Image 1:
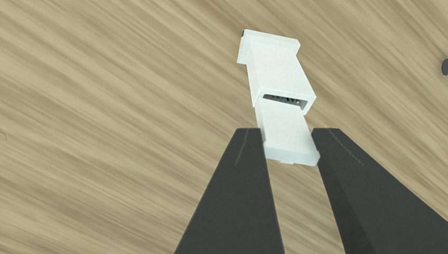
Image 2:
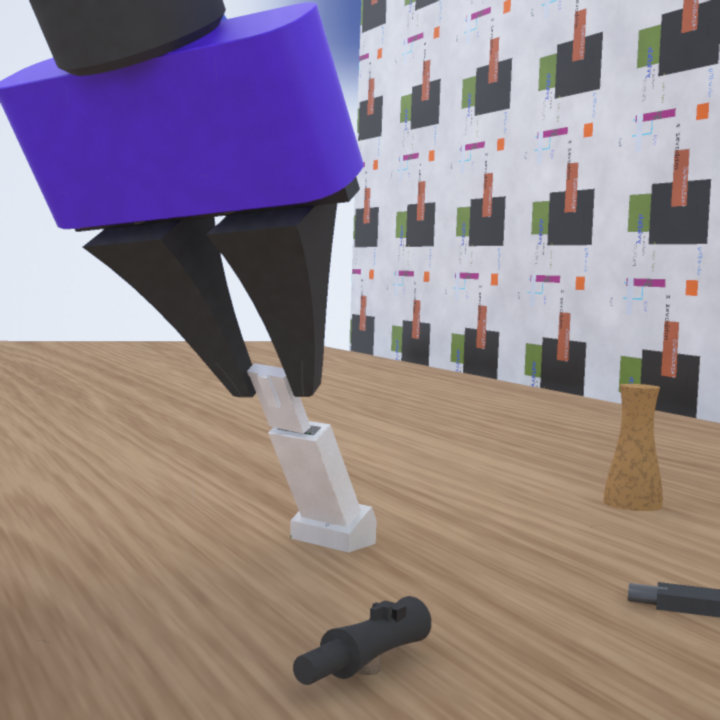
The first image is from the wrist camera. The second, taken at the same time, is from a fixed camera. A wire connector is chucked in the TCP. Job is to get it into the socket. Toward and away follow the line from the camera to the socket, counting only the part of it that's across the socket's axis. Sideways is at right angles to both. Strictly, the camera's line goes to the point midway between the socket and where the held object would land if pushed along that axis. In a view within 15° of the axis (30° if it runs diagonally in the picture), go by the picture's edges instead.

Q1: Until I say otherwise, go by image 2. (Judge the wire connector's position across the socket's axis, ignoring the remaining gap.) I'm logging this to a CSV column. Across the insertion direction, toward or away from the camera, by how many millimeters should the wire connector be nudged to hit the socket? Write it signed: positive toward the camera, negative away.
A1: 1.0
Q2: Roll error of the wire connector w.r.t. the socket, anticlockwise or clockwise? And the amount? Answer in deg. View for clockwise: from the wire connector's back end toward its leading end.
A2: 4° clockwise
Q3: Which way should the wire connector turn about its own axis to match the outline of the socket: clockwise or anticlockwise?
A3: Anticlockwise
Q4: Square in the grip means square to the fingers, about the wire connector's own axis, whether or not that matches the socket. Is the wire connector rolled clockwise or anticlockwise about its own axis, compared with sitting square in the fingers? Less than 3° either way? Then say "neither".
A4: Clockwise
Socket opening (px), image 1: [284, 102]
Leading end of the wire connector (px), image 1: [277, 106]
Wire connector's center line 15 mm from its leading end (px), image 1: [285, 134]
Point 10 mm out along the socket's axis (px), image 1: [289, 120]
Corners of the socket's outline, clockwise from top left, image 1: [264, 93], [308, 100], [302, 110], [260, 104]
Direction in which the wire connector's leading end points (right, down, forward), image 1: [0.00, -0.69, 0.72]
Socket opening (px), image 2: [298, 428]
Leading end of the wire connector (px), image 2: [290, 426]
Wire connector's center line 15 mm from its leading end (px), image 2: [276, 392]
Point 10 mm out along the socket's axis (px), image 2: [290, 405]
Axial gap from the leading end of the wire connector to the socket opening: 1.2 mm
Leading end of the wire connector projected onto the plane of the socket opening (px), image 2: [291, 429]
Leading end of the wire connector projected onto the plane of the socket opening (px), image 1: [276, 104]
